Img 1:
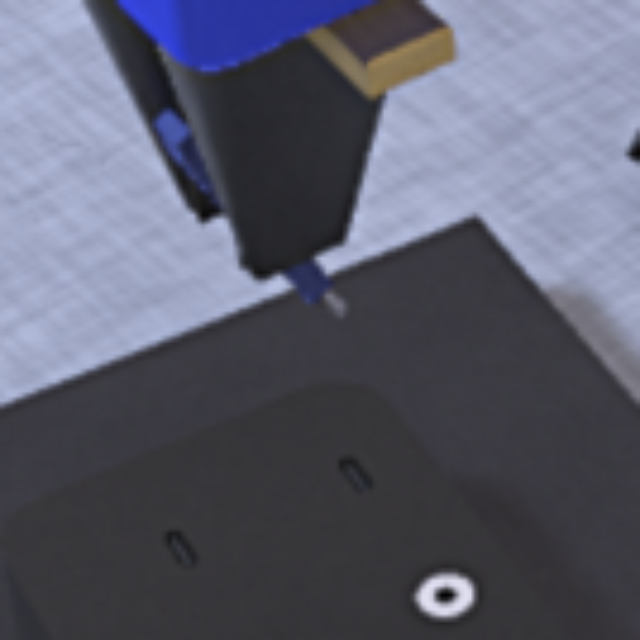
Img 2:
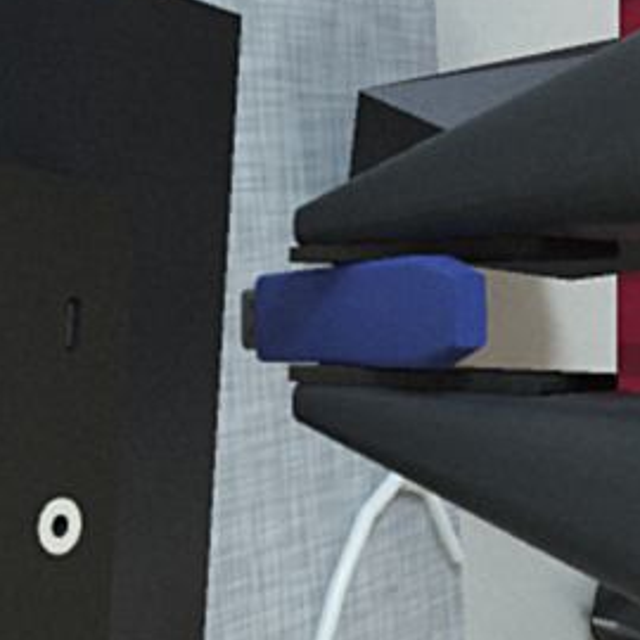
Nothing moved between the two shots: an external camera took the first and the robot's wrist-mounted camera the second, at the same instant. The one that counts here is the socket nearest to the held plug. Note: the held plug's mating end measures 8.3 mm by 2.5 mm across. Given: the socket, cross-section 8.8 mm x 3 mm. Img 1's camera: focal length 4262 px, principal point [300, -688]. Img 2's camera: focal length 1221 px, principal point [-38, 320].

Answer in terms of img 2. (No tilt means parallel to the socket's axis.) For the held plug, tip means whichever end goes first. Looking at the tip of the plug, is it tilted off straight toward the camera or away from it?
Away
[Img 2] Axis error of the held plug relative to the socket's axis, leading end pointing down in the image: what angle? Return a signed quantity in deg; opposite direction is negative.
1
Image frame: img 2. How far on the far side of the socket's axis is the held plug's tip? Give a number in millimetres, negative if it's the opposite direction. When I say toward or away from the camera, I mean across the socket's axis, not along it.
0
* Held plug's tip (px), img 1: [329, 302]
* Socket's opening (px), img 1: [356, 474]
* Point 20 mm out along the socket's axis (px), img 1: [342, 376]
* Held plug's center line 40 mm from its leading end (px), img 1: [199, 158]
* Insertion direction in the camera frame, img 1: [0.11, 0.88, 0.45]
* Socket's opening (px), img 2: [73, 324]
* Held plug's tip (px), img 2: [249, 319]
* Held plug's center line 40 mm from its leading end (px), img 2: [421, 312]
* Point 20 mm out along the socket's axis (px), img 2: [169, 325]
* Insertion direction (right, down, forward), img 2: [-0.60, -0.01, 0.80]
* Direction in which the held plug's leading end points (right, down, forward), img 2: [-0.20, 0.02, 0.98]
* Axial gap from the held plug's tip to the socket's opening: 34 mm
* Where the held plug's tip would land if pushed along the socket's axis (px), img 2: [73, 317]
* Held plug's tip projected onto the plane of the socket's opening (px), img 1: [353, 470]
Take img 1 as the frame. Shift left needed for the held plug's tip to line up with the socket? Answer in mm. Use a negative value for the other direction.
0
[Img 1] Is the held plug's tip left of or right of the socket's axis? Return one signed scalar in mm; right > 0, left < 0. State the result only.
0
